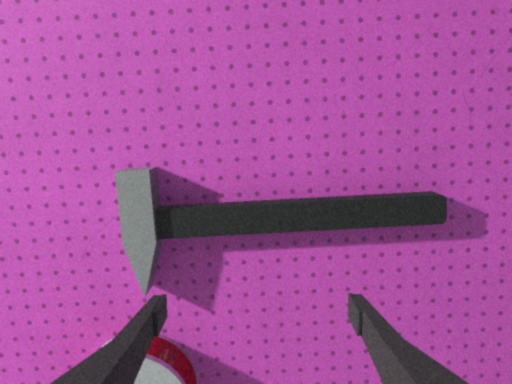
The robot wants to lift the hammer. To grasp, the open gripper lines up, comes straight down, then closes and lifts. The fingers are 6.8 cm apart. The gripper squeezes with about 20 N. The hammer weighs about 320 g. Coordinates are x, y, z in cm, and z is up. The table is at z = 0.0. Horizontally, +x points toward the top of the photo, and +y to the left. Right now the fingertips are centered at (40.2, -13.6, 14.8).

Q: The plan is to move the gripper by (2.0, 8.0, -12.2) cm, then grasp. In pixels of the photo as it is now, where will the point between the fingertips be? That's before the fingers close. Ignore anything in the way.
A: (136, 196)

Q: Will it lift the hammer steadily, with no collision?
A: No.
